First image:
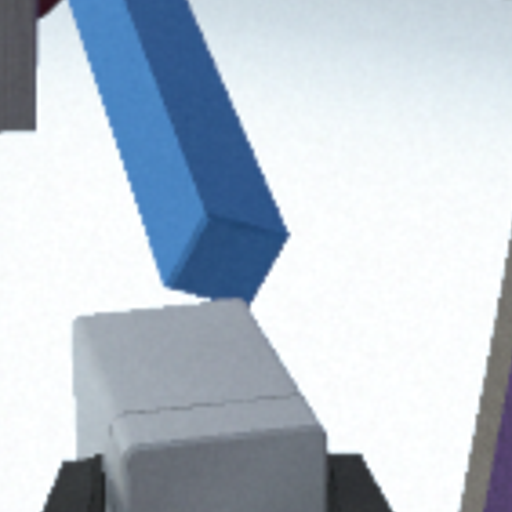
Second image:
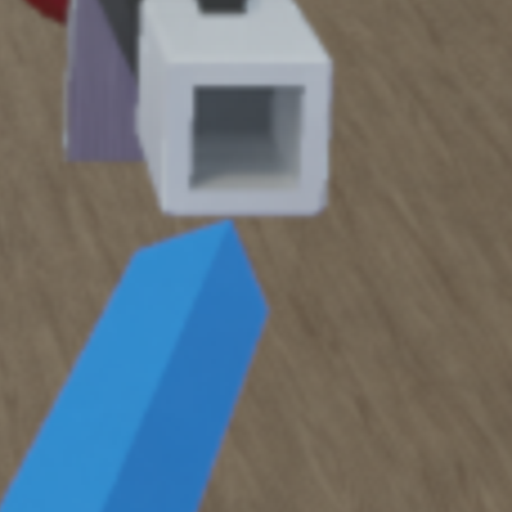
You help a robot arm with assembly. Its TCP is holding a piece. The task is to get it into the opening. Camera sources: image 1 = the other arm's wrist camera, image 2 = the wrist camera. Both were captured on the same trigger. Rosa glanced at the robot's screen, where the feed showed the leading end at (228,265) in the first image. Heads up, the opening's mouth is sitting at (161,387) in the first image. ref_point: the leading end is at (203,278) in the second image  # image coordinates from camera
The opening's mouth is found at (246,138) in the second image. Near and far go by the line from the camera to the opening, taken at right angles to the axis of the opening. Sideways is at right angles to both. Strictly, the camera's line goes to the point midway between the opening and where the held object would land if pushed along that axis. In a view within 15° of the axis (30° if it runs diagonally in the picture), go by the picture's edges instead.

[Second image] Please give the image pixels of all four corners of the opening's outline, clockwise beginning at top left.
(193,84), (304,84), (299,190), (189,190)
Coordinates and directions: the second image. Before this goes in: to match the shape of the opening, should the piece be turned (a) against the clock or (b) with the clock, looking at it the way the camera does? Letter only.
b
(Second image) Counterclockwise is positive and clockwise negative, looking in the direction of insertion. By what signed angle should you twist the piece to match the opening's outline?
-24°
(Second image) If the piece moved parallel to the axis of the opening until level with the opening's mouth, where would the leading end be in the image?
(187,230)
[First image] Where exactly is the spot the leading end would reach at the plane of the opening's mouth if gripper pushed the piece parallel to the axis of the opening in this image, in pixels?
(263,321)
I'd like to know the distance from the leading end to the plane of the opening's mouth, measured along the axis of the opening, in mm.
12.6
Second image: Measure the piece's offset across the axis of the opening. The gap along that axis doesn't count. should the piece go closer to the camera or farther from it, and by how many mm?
closer to the camera, 6.0 mm
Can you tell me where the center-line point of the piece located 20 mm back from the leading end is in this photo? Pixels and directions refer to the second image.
(165,364)
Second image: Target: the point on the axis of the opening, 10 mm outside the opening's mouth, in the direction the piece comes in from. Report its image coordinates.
(262,172)
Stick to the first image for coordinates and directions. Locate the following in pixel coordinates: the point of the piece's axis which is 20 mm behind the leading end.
(180,142)
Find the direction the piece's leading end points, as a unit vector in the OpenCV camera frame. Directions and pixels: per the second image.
[0.29, -0.31, 0.91]
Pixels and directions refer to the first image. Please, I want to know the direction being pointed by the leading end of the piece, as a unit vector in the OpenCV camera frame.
[0.16, 0.55, -0.82]
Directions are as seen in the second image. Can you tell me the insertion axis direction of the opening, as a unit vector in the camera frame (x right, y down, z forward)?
[0.04, -0.32, 0.95]
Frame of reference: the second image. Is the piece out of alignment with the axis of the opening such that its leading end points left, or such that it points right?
right
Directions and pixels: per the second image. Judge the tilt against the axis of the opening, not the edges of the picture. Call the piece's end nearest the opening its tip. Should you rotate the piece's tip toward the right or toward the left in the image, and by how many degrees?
Toward the left, 14°
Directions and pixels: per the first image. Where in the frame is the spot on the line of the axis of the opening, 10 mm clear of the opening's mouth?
(138,338)
